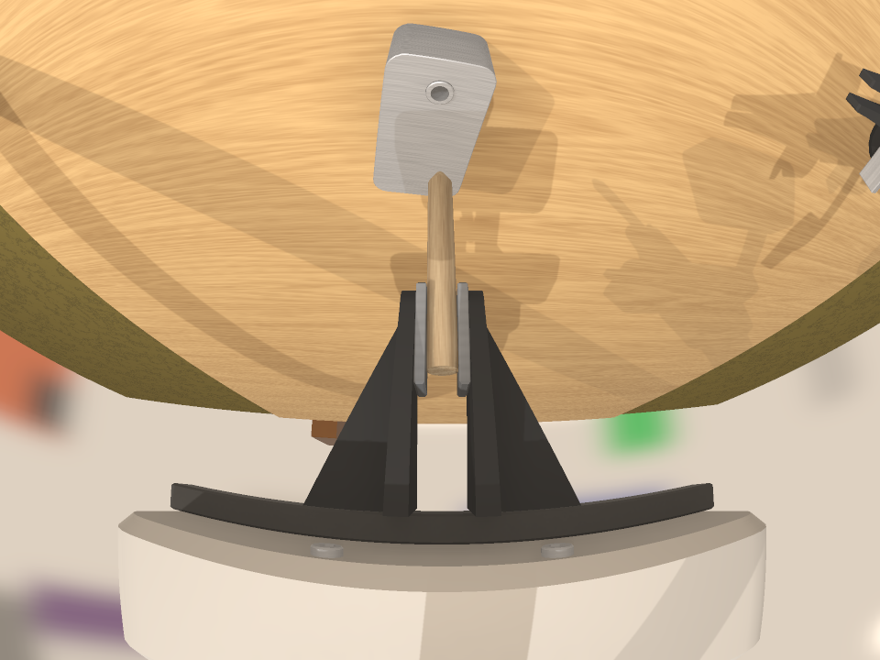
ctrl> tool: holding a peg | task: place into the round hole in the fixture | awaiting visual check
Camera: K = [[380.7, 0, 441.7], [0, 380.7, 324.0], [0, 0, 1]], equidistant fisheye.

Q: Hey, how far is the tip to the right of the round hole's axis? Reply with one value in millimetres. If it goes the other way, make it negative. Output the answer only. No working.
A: 0
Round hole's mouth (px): (439, 93)
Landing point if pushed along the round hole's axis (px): (439, 88)
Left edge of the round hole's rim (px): (430, 93)
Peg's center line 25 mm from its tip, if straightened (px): (440, 244)
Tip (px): (439, 174)
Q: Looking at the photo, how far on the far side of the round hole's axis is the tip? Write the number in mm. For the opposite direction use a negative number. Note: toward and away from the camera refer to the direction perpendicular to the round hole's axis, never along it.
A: -2
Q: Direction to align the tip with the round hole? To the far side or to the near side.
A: Far side
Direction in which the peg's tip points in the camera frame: [-0.01, -0.90, 0.43]
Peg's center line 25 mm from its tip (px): (440, 244)
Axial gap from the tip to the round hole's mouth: 49 mm
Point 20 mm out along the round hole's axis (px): (439, 122)
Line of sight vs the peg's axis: 42.3 degrees
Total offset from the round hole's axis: 2 mm
